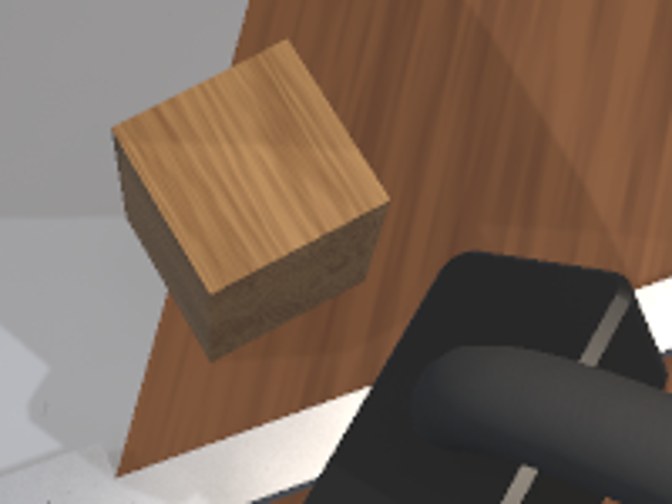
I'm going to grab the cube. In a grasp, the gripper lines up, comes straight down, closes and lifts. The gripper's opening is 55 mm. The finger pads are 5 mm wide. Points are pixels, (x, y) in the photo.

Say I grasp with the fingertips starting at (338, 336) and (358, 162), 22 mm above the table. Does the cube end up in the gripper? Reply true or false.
false
